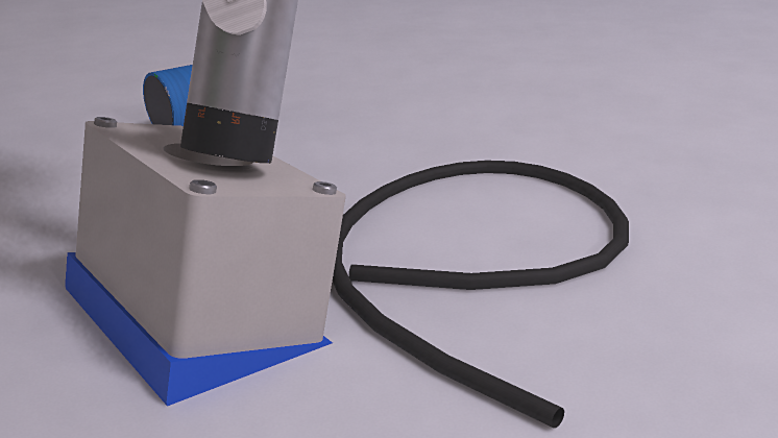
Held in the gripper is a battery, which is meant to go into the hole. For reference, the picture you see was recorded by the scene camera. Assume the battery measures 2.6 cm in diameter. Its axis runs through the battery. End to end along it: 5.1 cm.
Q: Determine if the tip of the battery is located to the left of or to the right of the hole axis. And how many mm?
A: right, 4.8 mm
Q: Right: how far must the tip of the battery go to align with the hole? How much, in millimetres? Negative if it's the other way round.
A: -4.8
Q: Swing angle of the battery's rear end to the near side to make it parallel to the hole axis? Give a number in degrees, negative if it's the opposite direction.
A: +10
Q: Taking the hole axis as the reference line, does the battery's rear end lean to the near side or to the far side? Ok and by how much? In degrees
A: far side, 10°
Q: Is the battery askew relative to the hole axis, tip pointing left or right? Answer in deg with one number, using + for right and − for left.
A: -2
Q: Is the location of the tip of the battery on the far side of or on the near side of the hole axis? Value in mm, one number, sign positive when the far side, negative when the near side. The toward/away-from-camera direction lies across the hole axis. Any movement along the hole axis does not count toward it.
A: -18.7
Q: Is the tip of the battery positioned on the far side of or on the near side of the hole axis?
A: near side
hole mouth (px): (209, 154)
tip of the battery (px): (226, 155)
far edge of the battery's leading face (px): (225, 153)
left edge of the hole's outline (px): (163, 147)
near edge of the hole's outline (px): (207, 164)
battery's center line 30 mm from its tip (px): (242, 51)
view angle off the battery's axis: 87°
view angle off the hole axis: 78°
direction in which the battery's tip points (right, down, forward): [-0.18, 0.98, 0.12]
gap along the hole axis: 4.3 mm
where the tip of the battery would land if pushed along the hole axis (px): (224, 170)
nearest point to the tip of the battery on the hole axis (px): (211, 140)
